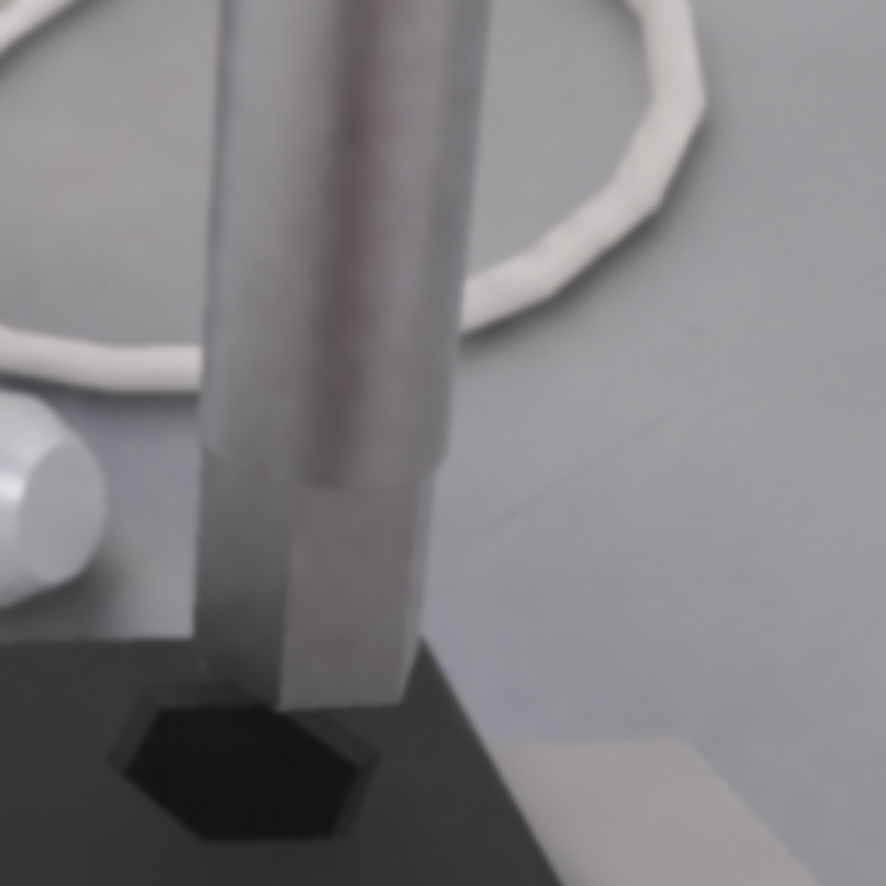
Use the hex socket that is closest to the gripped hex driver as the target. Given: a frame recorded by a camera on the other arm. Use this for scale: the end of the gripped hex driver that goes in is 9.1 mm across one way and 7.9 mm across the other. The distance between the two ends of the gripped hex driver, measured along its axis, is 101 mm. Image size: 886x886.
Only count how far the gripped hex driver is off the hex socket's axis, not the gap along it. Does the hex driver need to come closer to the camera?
Yes.

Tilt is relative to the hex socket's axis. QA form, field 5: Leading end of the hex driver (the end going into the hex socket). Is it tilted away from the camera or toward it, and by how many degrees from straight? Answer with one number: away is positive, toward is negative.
-4°

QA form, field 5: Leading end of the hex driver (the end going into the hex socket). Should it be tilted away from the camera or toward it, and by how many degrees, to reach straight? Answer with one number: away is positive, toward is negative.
4°

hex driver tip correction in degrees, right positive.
-2

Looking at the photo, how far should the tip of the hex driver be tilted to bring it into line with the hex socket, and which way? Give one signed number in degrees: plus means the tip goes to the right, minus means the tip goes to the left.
-2°

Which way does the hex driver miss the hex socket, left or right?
right
